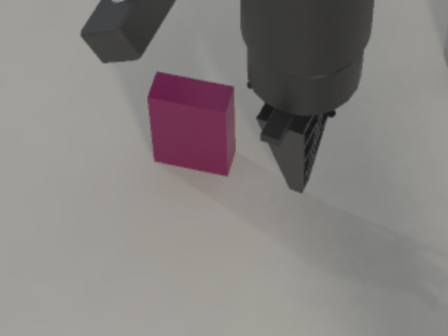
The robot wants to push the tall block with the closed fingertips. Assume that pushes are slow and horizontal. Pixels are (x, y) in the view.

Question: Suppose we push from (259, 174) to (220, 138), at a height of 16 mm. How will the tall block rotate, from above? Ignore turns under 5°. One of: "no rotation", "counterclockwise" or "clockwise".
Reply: counterclockwise
